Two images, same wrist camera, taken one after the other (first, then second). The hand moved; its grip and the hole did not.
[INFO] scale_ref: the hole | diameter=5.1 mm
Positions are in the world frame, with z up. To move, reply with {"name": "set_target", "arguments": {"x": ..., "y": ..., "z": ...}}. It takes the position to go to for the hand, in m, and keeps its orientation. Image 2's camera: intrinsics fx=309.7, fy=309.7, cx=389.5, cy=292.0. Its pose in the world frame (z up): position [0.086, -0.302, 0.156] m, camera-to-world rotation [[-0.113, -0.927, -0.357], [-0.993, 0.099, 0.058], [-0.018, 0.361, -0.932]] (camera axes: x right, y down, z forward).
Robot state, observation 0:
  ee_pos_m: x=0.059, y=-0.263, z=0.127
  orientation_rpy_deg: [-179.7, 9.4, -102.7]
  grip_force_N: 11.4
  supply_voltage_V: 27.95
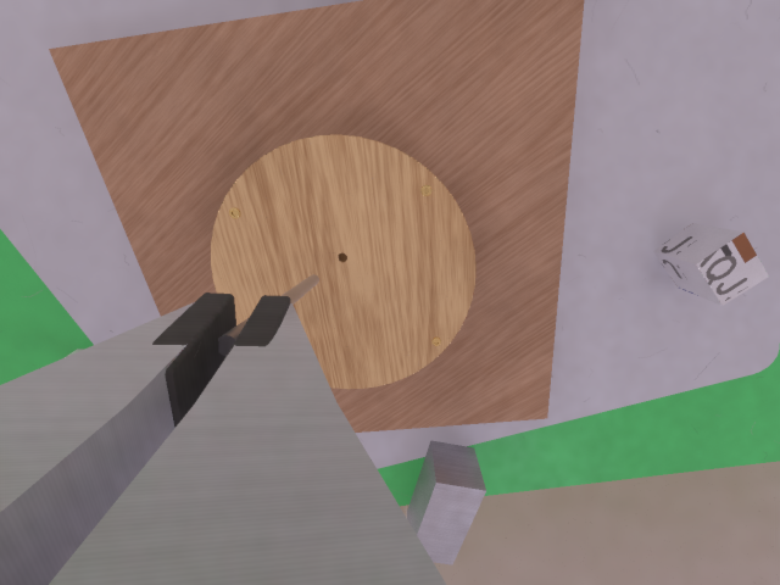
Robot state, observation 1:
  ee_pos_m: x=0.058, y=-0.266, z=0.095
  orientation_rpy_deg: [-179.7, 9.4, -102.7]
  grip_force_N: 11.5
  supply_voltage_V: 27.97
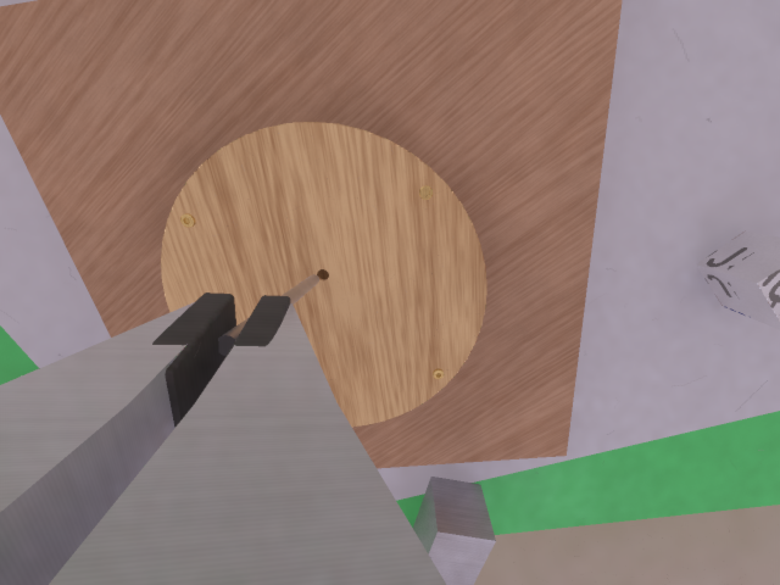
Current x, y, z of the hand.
x=0.058, y=-0.266, z=0.095
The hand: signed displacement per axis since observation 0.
x=-0.001, y=-0.003, z=-0.032
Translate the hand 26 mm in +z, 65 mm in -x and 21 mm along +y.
{"name": "set_target", "arguments": {"x": -0.007, "y": -0.245, "z": 0.121}}
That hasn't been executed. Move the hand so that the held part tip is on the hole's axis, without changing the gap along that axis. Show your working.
Now at x=0.058, y=-0.266, z=0.095
Move by x=0.000, y=-0.002, z=0.000
x: 0.058 + 0.000 = 0.058
y: -0.266 - 0.002 = -0.268
z: 0.095 + 0.000 = 0.095
So: {"name": "set_target", "arguments": {"x": 0.058, "y": -0.268, "z": 0.095}}
